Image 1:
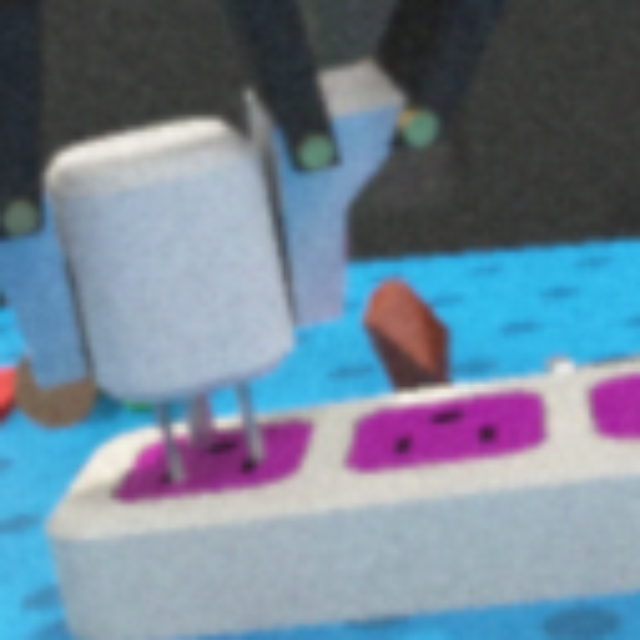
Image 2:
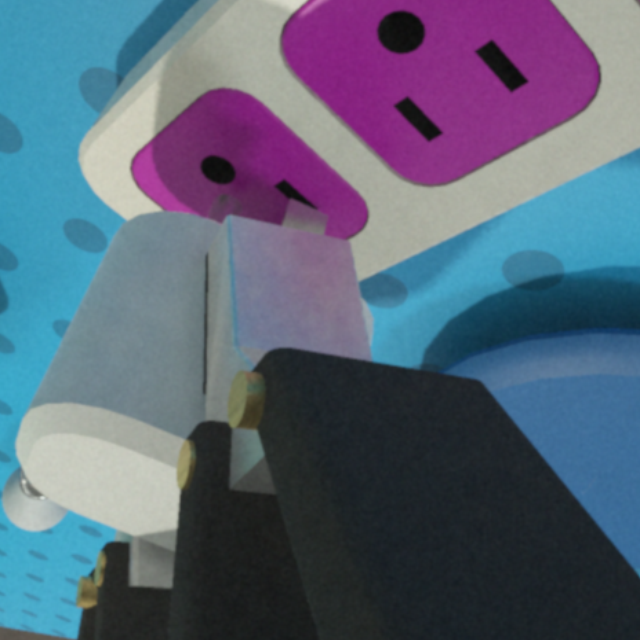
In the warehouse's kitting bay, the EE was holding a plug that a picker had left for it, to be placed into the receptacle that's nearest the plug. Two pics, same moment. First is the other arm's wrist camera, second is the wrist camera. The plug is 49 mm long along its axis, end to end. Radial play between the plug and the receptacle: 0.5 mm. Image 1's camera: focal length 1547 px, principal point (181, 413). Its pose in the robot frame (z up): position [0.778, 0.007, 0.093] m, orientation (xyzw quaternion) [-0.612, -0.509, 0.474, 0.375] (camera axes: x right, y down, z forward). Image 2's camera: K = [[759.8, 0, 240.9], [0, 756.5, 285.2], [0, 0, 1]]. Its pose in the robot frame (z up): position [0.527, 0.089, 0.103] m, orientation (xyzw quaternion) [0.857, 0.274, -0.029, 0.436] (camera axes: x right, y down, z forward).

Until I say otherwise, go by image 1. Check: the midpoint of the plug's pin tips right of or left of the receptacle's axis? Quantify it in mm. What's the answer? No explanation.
Left, 0.7 mm
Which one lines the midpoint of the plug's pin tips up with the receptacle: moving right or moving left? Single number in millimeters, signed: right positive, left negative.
0.7
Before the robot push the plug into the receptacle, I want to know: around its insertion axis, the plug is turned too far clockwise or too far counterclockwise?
Too far counterclockwise
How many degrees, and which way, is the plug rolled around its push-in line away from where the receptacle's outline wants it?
20° counterclockwise.
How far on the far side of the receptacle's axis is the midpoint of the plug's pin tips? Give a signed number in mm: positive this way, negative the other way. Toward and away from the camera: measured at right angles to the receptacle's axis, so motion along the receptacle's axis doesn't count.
-4.2
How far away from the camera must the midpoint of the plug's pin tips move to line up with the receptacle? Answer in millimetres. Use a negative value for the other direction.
4.2
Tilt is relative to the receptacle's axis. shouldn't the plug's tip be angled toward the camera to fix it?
yes
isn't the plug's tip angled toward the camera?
no
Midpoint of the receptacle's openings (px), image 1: (215, 459)
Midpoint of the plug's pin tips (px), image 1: (210, 455)
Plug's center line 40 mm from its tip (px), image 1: (157, 207)
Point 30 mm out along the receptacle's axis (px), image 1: (178, 277)
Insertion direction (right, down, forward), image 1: [0.20, 0.94, 0.27]
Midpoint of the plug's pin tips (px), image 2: (262, 219)
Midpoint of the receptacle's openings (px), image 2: (245, 194)
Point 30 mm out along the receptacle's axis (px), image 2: (181, 342)
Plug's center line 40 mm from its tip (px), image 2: (187, 442)
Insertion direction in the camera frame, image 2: [0.29, -0.73, 0.62]
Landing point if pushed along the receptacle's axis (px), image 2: (266, 210)
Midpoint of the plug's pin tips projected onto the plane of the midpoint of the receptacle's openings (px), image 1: (212, 467)
